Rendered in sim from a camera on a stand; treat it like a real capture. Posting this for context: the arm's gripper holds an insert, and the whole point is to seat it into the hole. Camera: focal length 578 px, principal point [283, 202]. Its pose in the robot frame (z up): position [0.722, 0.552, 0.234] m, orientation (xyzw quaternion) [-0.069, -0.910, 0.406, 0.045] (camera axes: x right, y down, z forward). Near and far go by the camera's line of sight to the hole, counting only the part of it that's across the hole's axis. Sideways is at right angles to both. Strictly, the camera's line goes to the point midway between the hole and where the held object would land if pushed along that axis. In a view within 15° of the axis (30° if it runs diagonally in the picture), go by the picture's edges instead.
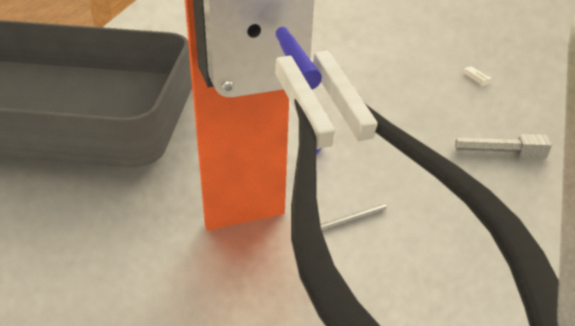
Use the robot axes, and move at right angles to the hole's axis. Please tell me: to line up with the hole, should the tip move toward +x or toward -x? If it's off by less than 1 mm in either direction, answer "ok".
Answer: +x

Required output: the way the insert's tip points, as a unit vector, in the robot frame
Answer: [0.16, -0.98, 0.10]

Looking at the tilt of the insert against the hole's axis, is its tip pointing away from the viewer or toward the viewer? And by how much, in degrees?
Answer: 4.7° toward

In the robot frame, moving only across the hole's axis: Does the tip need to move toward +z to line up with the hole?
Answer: No

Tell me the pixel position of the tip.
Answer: [281, 32]

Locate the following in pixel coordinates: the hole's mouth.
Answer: [254, 30]

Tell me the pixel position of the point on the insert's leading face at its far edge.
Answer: [284, 37]

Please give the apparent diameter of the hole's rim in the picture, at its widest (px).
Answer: 15

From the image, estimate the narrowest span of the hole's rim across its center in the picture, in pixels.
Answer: 13

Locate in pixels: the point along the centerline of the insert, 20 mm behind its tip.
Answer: [298, 61]

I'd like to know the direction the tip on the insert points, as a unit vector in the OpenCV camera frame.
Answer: [-0.32, -0.71, 0.63]

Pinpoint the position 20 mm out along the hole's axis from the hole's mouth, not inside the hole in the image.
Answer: [269, 54]

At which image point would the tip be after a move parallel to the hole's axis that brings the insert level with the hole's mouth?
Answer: [276, 25]

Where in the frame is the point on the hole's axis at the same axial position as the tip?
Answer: [259, 38]

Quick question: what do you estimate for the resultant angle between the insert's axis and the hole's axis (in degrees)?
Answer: 5.6
